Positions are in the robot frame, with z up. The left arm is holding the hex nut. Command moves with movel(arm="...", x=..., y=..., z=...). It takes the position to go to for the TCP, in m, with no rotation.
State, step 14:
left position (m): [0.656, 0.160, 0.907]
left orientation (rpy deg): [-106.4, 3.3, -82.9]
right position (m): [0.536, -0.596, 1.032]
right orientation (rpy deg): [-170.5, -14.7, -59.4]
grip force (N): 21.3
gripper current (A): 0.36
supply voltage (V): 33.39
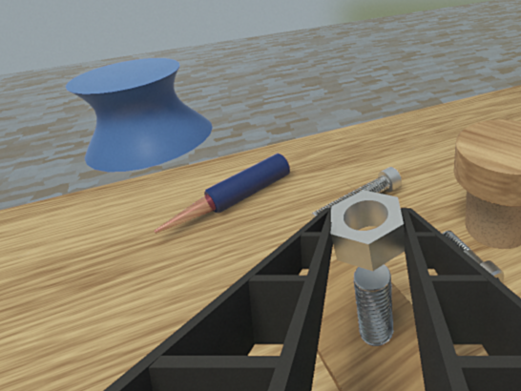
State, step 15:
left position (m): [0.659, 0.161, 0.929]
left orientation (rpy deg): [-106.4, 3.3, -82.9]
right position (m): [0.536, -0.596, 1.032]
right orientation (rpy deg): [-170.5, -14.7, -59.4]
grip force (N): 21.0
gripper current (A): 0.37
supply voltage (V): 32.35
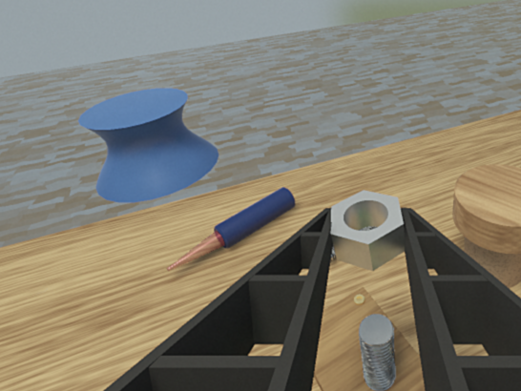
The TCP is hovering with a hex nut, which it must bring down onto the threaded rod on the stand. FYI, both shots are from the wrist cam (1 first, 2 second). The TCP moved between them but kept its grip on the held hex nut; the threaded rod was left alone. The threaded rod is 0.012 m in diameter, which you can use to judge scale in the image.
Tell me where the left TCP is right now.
[0.659, 0.161, 0.929]

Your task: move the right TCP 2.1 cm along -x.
movel(arm="right", x=0.515, y=-0.596, z=1.032)

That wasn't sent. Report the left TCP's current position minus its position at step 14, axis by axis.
[0.003, 0.001, 0.022]

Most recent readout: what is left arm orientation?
[-106.4, 3.3, -82.9]
